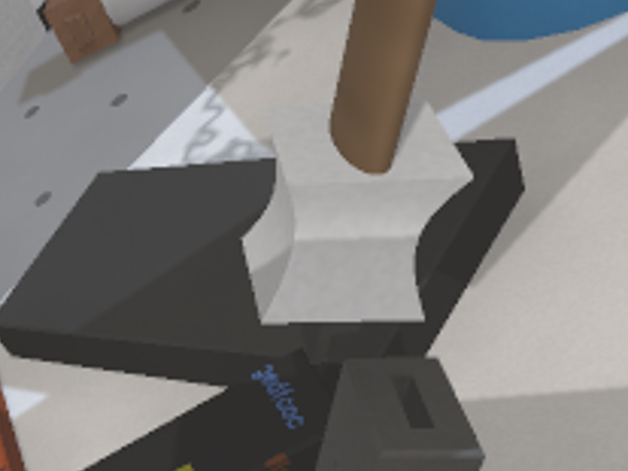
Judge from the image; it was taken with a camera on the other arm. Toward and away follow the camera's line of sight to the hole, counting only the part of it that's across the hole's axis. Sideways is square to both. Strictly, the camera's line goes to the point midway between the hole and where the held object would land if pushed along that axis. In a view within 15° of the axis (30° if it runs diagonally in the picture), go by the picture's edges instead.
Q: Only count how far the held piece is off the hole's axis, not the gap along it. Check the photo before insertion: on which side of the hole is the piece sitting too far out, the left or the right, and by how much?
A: The left, 8.7 mm

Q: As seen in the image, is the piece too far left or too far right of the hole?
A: Too far left

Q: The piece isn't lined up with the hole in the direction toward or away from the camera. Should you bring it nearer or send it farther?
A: Nearer

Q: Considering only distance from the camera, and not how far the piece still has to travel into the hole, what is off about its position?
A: It is too far from the camera

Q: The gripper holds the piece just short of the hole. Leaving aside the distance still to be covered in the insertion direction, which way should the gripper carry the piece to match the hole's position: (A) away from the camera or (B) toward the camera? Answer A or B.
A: B

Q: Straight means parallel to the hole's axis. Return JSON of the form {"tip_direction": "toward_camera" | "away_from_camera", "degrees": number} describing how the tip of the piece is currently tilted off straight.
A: {"tip_direction": "away_from_camera", "degrees": 2}

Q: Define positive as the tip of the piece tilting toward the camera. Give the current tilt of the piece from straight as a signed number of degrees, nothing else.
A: -2
